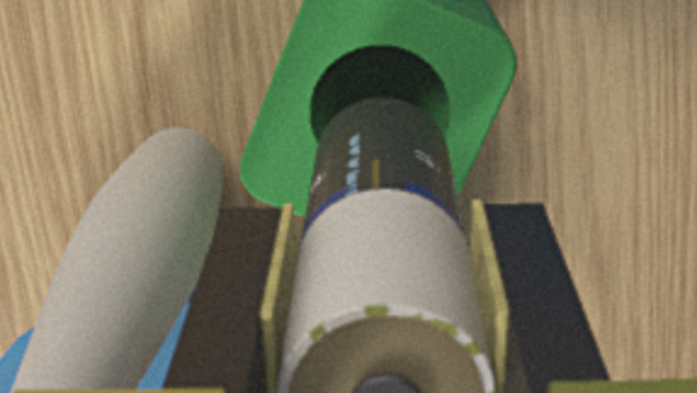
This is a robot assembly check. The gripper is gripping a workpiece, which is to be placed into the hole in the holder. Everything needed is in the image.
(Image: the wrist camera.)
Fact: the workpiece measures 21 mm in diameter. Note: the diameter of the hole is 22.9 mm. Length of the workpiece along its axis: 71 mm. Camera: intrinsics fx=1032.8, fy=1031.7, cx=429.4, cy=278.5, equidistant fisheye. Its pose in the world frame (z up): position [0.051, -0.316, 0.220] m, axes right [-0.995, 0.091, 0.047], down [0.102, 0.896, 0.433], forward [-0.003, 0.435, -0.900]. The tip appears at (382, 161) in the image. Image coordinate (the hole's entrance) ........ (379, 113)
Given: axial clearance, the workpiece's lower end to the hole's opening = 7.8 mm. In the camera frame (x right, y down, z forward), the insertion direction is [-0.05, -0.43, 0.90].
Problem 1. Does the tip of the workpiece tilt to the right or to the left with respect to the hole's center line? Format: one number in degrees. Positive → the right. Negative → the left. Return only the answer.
0
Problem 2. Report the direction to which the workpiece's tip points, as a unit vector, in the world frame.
[0.00, 0.00, -1.00]
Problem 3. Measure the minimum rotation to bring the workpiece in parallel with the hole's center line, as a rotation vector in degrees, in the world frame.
[0, 0, 0]
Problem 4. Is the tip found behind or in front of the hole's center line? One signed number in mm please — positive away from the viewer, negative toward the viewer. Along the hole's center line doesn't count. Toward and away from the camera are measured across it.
6
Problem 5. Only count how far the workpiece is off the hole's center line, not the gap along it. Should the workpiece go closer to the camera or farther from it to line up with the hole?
Closer
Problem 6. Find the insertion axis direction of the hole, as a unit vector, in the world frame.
[0.00, 0.00, -1.00]
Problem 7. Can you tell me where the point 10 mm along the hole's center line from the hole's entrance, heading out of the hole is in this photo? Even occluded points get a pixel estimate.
(380, 131)
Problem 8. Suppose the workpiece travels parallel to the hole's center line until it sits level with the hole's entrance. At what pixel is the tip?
(382, 145)
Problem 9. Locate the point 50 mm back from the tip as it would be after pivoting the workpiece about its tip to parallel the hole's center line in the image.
(384, 307)
